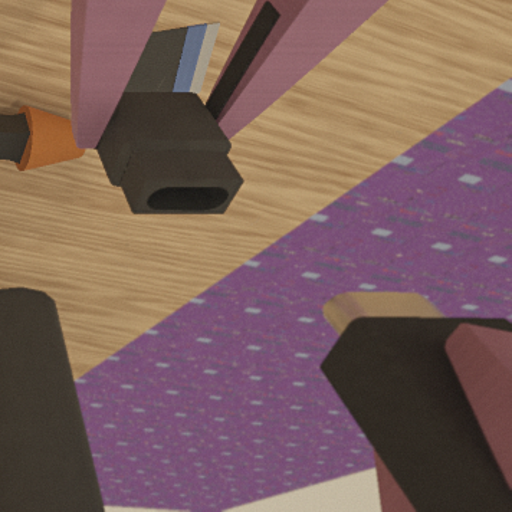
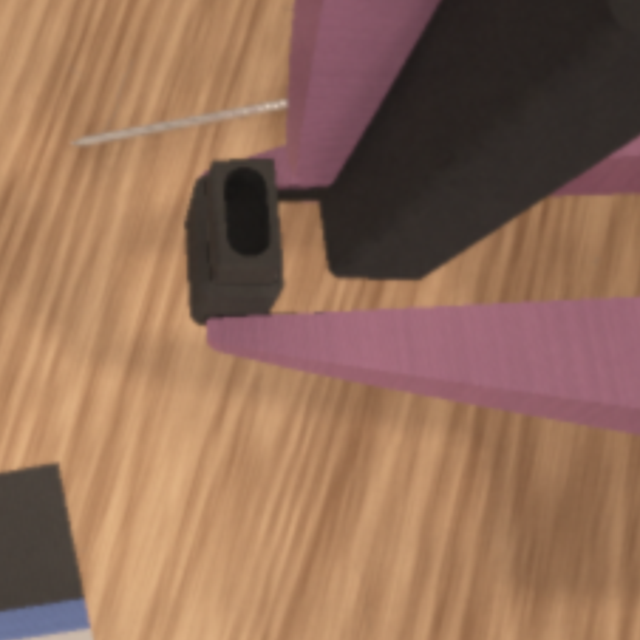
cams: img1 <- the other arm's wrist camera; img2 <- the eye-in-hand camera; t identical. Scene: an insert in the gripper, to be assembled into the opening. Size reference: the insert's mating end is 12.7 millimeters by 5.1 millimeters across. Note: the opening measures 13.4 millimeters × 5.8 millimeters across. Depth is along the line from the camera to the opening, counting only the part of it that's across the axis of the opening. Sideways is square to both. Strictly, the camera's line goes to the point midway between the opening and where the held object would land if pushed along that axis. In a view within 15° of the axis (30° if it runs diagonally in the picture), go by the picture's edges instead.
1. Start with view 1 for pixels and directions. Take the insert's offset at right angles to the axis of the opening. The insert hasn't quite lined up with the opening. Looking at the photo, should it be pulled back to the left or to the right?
It should be pulled back to the left.

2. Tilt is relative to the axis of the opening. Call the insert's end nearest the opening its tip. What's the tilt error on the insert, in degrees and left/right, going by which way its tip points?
5° left

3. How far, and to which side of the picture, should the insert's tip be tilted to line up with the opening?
5° to the right

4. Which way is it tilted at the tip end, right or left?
left

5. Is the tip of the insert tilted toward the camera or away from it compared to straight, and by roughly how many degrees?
Away from the camera, 8°

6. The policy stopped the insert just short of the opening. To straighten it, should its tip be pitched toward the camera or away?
Its tip should be pitched toward the camera.

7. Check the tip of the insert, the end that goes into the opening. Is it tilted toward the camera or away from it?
Away from it
